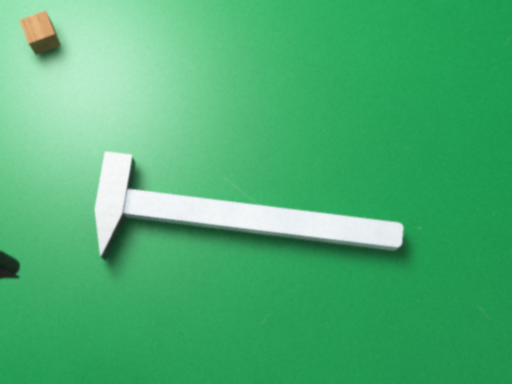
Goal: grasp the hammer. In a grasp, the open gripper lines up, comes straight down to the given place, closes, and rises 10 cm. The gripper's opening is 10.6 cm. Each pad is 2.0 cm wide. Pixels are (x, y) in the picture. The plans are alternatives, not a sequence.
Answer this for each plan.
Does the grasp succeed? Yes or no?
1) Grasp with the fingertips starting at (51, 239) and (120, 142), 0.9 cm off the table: No
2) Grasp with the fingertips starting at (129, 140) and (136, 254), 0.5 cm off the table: Yes
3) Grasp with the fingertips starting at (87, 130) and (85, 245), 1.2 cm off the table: No
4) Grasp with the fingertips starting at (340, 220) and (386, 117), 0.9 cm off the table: No
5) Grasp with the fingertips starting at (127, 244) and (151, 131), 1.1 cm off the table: Yes
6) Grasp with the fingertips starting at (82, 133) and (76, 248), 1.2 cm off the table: No
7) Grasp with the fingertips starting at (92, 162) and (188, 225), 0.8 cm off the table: No
